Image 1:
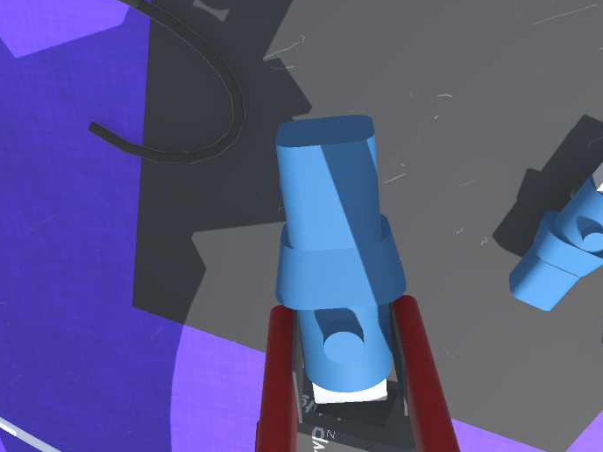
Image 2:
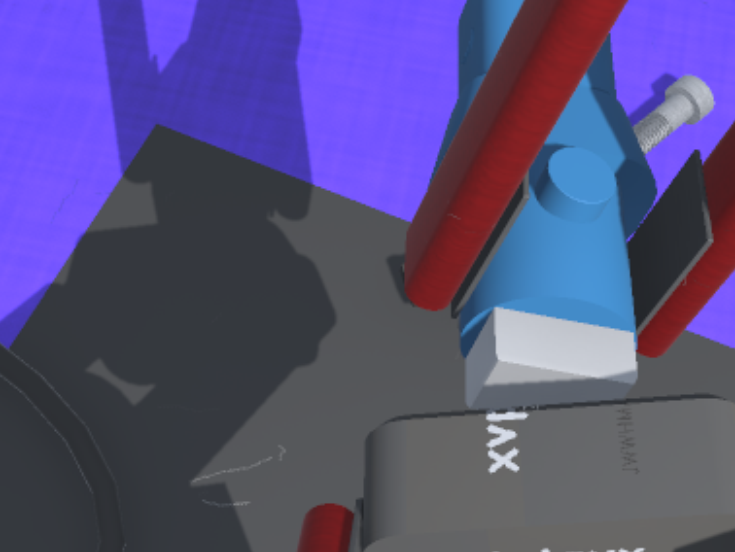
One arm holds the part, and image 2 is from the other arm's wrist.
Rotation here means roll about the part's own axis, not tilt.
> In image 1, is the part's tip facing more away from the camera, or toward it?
away
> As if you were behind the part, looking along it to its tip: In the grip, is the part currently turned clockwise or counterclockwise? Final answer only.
clockwise
